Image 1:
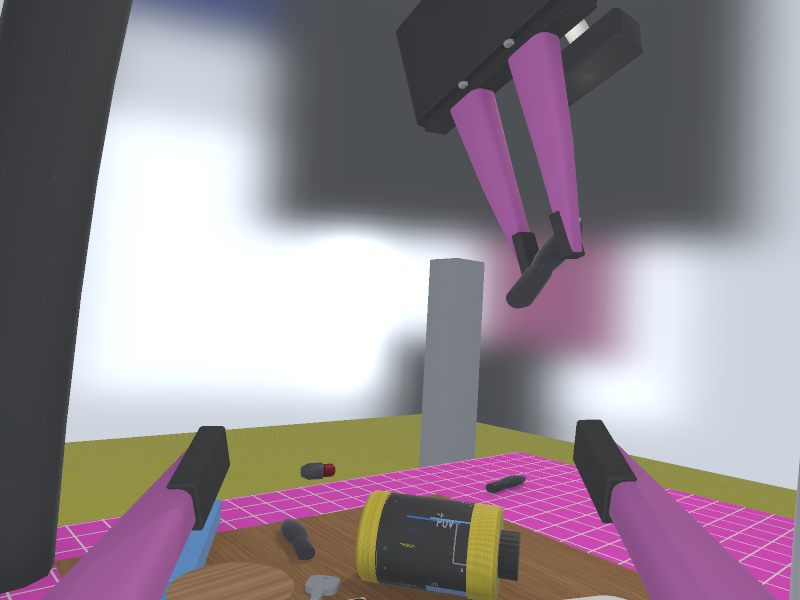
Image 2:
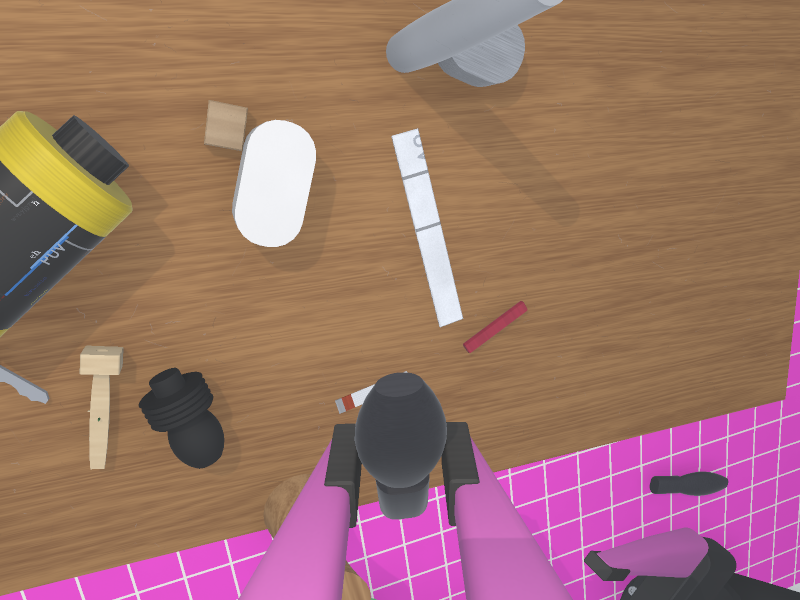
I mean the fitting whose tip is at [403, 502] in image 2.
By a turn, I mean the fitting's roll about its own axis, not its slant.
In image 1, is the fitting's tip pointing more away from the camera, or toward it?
toward
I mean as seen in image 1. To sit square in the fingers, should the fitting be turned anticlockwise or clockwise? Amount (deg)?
anticlockwise, 6°
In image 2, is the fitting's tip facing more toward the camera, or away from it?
away
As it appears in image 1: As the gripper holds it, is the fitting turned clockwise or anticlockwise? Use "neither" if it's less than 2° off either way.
clockwise
